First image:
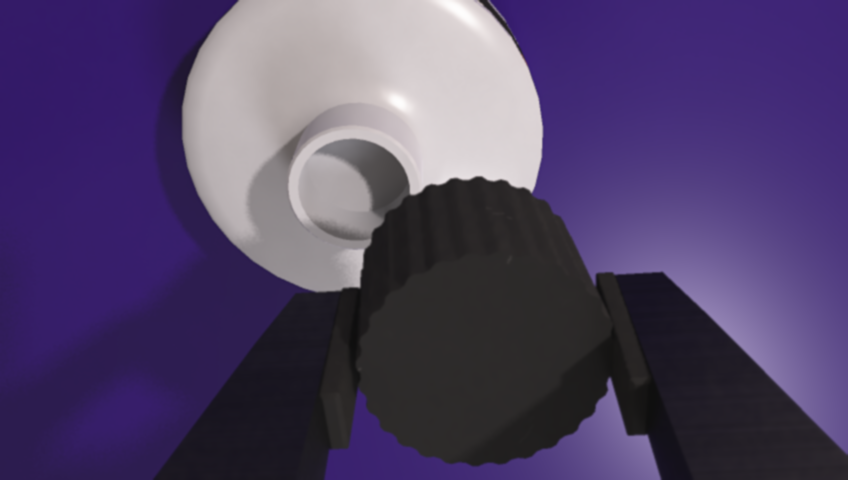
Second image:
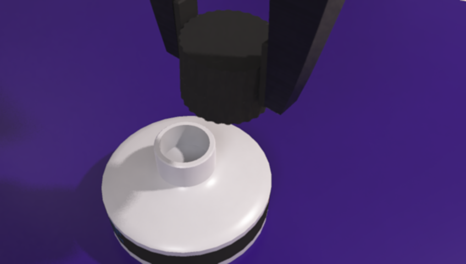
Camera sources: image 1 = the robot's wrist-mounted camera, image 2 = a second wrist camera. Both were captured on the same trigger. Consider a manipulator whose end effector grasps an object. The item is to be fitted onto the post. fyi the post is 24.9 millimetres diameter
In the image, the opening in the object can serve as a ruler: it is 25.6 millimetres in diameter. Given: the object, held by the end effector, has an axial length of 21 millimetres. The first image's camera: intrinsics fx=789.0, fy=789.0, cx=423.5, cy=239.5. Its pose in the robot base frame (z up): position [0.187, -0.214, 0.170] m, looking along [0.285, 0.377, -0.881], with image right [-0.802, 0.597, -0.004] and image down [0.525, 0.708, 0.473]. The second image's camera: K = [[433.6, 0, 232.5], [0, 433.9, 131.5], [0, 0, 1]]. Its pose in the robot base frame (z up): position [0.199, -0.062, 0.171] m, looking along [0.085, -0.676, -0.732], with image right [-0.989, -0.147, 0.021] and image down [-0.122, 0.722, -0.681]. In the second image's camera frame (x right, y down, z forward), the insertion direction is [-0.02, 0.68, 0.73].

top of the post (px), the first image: (354, 191)
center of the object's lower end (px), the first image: (469, 276)
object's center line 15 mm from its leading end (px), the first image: (481, 338)
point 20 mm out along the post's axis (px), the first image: (343, 243)
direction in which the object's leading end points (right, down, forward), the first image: [-0.05, -0.46, 0.89]
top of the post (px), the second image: (184, 143)
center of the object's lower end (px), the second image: (226, 91)
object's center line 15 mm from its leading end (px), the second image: (229, 54)
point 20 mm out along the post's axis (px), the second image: (181, 107)
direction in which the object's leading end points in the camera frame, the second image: [-0.07, 0.66, 0.75]
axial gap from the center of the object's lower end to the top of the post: 37 mm
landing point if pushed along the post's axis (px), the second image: (225, 163)
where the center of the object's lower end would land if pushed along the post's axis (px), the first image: (459, 169)
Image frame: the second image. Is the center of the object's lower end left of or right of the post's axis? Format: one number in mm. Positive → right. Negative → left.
16
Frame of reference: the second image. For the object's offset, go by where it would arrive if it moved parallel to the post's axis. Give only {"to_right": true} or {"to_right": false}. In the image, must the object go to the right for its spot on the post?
{"to_right": false}
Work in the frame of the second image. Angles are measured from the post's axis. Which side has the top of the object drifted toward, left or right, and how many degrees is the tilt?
Right, 2.8°
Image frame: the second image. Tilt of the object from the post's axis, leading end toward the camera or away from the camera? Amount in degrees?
1.6° away
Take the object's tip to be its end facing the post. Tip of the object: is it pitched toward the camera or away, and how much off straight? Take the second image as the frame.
Away, 1.6°
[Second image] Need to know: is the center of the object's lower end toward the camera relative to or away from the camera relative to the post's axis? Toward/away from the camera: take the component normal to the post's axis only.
toward
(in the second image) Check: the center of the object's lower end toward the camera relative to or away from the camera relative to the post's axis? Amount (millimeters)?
12 mm toward
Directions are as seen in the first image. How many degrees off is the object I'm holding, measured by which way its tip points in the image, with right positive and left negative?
-2.9°
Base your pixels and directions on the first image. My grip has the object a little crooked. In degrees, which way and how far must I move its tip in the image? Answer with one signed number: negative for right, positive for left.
-2.9°
